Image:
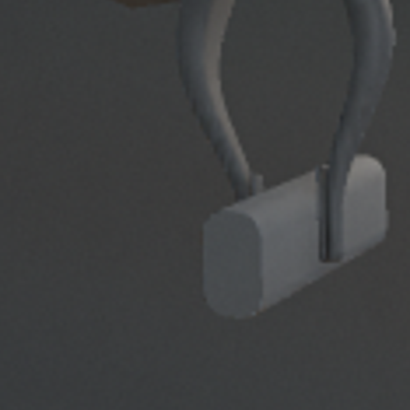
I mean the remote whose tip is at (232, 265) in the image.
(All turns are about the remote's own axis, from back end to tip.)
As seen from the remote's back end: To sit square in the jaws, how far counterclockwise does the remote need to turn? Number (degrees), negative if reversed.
-9
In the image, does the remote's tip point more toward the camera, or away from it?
toward
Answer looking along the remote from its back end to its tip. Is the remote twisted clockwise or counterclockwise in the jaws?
counterclockwise
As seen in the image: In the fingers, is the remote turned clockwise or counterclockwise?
clockwise
